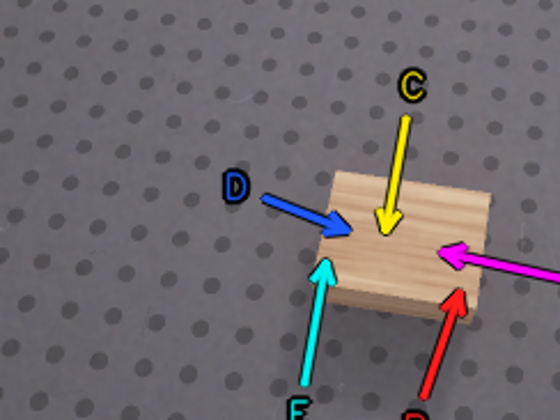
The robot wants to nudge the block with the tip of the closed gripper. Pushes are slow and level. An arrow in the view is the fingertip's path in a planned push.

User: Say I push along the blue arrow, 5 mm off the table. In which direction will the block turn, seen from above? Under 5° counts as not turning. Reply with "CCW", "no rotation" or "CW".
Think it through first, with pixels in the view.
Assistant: The push goes from (265, 198) to (346, 230).
In the view, it goes mostly right.
The center of mass is at (403, 248).
The push's line passes through the center of mass.
Pushing right, through the center of mass, slides it with almost no turn.
Answer: no rotation
